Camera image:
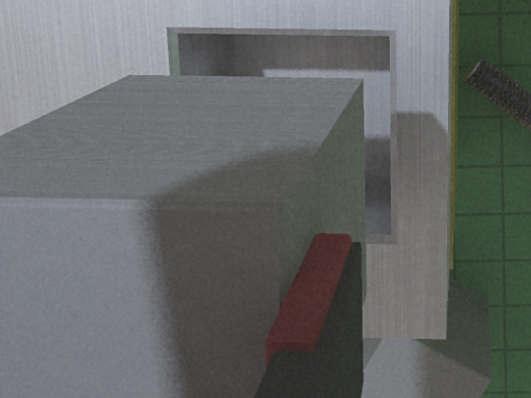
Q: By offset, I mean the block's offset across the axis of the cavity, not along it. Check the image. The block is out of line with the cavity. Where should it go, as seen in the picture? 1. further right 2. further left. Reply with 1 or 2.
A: 2
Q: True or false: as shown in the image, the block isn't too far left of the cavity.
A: True
